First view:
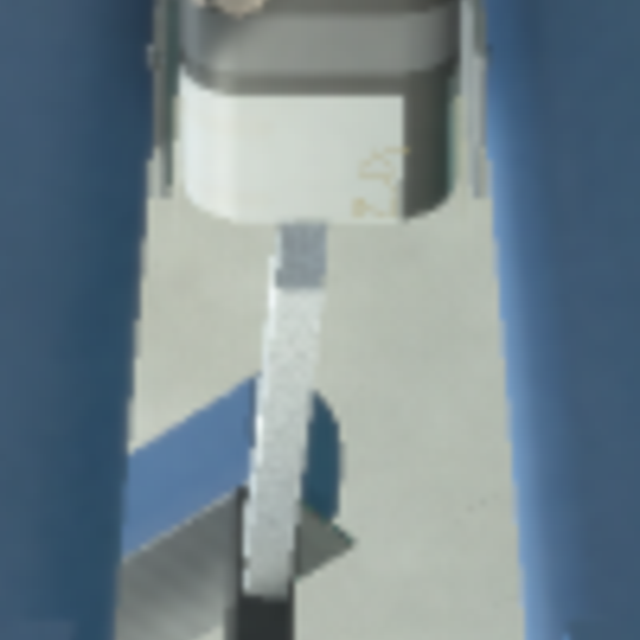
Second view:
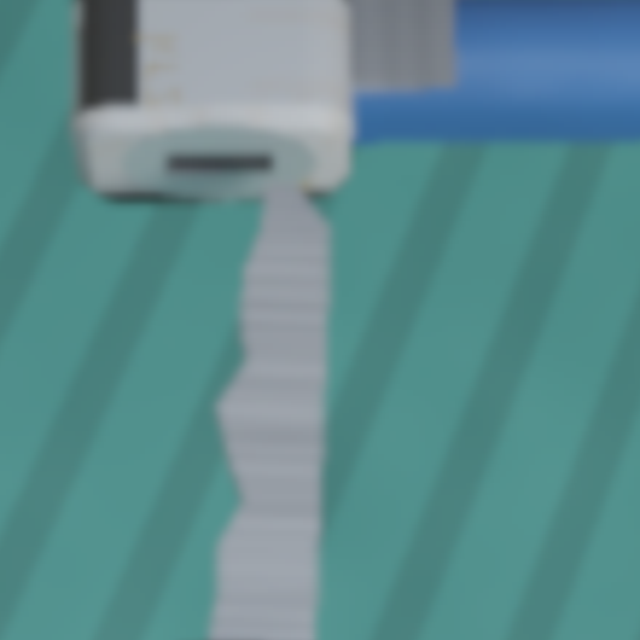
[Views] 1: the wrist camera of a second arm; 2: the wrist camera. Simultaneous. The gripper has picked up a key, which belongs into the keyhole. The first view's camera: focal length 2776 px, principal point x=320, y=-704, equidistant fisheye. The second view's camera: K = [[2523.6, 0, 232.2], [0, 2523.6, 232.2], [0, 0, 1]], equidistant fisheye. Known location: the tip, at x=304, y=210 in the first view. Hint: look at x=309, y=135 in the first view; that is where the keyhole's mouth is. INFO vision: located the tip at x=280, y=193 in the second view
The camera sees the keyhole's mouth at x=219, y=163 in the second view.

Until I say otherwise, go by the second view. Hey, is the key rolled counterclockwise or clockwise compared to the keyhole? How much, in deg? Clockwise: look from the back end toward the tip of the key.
0.0°
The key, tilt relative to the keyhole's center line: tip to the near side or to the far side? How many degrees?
Far side, 4.6°
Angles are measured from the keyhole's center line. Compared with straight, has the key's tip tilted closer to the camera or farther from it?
Farther from the camera.
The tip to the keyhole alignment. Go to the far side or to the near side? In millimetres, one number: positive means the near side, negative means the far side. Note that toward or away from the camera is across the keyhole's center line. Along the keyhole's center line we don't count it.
-0.3
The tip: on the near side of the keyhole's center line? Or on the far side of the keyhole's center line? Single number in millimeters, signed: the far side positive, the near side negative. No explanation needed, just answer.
-0.3
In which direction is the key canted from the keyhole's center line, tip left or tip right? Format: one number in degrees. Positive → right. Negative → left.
3.4
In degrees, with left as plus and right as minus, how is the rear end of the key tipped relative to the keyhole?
+3.4°
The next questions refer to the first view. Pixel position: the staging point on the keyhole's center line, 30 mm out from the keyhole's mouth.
x=310, y=511
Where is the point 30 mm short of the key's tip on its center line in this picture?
x=266, y=557
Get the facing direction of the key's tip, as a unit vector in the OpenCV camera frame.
[0.08, -0.90, -0.42]
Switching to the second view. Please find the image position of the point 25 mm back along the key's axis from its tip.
x=262, y=573
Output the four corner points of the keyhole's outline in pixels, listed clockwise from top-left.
x=164, y=154, x=273, y=153, x=273, y=171, x=166, y=173
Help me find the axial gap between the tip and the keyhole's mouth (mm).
2.2 mm
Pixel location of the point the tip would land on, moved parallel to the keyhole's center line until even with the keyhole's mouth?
x=280, y=160
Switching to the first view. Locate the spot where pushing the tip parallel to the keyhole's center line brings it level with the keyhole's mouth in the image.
x=304, y=180
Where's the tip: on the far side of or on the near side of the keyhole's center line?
Near side
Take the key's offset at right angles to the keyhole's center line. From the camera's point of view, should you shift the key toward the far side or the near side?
The far side
